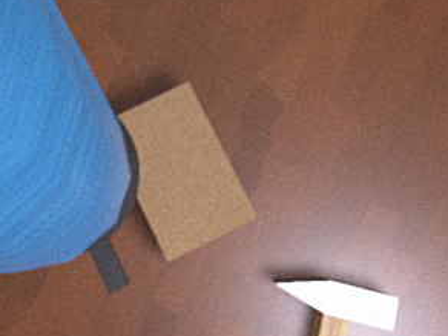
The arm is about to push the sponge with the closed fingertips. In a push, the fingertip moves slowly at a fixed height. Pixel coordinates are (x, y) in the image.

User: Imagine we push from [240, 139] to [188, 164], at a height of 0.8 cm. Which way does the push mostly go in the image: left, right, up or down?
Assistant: left

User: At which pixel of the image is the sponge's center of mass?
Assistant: [177, 170]

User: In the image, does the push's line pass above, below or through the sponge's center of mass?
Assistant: Through it

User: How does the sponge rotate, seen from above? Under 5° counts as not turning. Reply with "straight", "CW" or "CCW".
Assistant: straight
